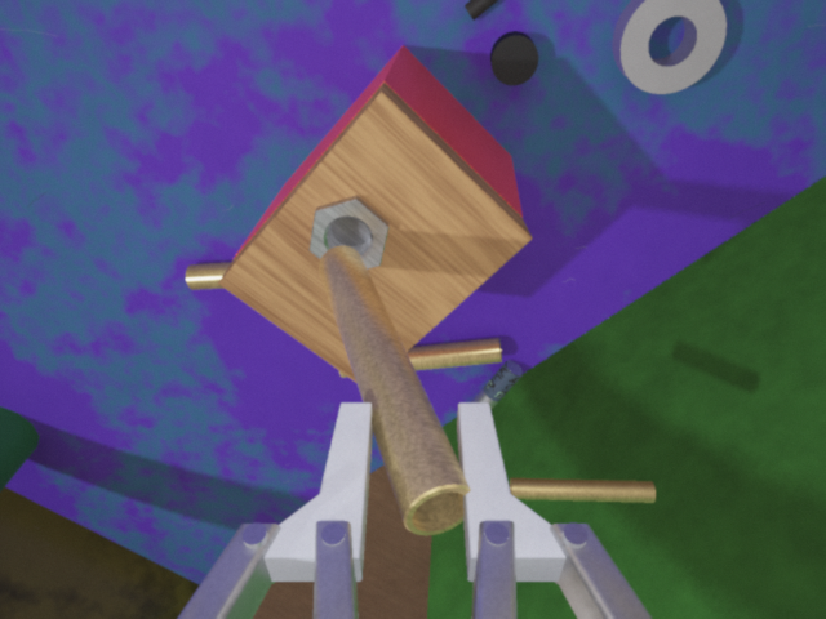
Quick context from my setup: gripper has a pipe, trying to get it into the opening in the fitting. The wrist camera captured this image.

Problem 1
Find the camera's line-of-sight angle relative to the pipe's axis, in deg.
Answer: 31°
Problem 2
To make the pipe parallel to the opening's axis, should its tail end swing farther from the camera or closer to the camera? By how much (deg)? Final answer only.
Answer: 0°
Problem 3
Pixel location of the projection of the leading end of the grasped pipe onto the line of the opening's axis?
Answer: [345, 252]
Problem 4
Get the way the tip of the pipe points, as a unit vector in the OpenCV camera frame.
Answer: [-0.30, -0.55, 0.78]
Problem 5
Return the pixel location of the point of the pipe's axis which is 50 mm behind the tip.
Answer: [374, 347]
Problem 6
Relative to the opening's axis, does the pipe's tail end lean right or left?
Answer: right
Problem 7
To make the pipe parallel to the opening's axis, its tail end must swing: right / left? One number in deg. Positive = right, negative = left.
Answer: -18
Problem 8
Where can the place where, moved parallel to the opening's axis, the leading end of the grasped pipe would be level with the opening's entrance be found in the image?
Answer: [344, 252]
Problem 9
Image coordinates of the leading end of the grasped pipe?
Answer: [340, 265]
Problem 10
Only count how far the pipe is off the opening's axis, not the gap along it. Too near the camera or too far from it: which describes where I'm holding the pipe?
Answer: Too far from it.
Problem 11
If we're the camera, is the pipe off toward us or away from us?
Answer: away from us
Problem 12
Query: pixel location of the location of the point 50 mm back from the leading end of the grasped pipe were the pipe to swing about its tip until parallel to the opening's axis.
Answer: [322, 339]
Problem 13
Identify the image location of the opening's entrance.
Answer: [348, 239]
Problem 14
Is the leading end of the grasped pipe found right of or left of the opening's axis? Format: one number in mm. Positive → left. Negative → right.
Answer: 0.4
